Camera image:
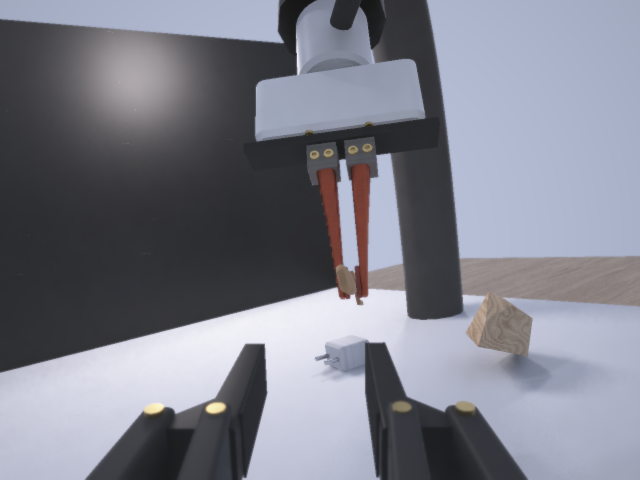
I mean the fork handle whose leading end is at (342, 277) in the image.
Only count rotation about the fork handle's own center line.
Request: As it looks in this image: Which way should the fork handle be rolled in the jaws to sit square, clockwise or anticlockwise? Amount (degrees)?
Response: 8° clockwise

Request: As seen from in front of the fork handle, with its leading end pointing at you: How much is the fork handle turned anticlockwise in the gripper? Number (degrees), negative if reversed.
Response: 8

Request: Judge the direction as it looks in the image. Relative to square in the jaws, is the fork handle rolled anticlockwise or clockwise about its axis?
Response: Anticlockwise

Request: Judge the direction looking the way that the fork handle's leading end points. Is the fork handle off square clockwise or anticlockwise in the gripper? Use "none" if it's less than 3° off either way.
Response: Clockwise
